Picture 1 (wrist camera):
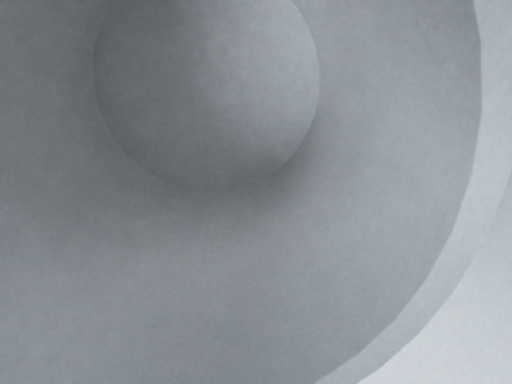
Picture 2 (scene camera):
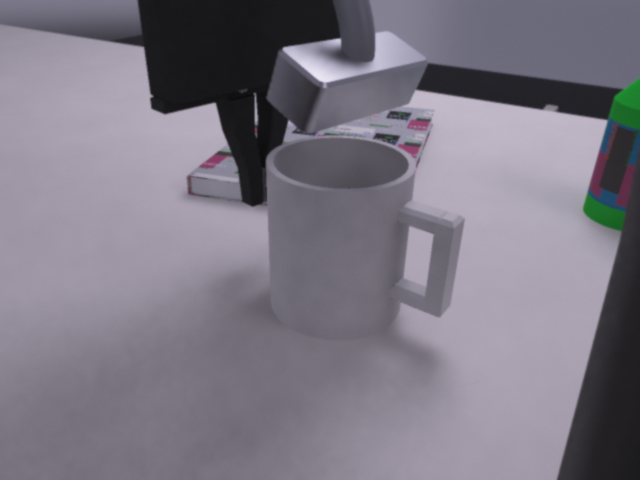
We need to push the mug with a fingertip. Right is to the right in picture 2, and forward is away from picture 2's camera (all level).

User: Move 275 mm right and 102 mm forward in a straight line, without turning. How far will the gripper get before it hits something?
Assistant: About 254 mm
